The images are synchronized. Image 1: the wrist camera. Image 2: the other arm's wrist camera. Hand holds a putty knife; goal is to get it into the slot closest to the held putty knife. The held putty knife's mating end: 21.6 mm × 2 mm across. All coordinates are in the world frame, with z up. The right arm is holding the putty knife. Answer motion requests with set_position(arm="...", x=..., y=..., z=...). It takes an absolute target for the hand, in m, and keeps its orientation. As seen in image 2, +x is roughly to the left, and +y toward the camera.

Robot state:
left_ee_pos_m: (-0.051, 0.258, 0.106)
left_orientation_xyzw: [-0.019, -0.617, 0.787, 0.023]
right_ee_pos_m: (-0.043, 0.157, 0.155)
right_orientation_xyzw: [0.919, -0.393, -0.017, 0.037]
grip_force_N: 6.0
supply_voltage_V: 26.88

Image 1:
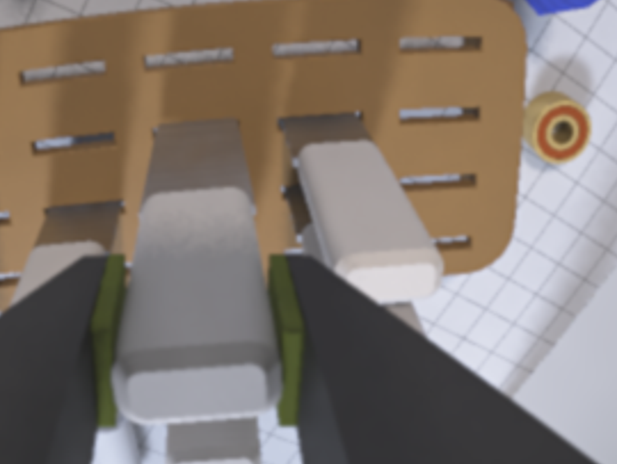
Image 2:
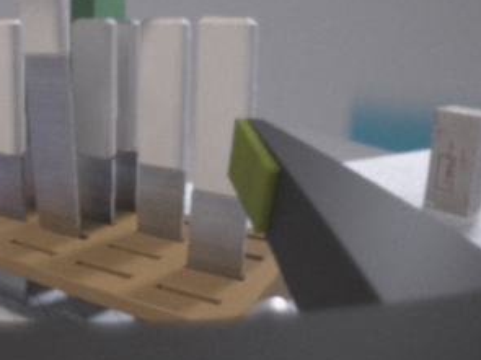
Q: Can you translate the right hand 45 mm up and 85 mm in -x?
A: set_position(arm="right", x=-0.128, y=0.157, z=0.200)
